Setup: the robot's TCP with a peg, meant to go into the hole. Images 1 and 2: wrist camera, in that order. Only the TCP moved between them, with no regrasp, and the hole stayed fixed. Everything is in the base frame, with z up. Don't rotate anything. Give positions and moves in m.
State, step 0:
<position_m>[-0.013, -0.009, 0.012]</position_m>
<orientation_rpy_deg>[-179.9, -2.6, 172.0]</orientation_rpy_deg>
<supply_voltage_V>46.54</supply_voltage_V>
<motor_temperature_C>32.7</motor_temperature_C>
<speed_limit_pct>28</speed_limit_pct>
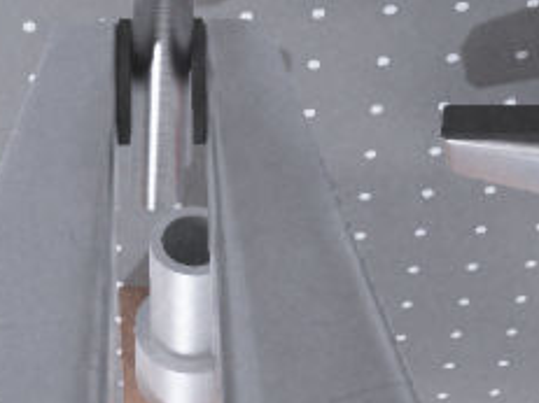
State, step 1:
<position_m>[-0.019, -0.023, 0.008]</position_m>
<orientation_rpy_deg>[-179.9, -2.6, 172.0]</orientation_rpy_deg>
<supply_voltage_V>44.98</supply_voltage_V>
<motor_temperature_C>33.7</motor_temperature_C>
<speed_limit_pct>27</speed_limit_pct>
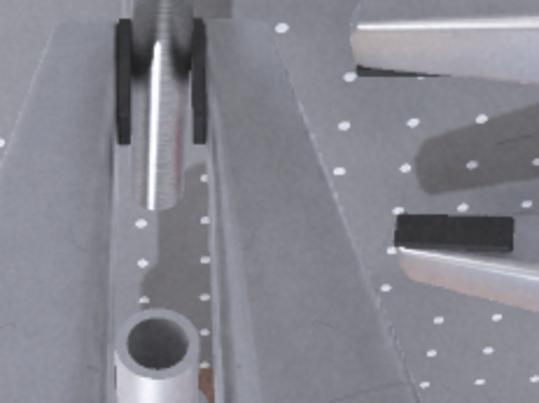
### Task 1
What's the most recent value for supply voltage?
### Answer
44.98 V

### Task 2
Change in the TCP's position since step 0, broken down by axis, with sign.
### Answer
[-0.006, -0.014, -0.004]
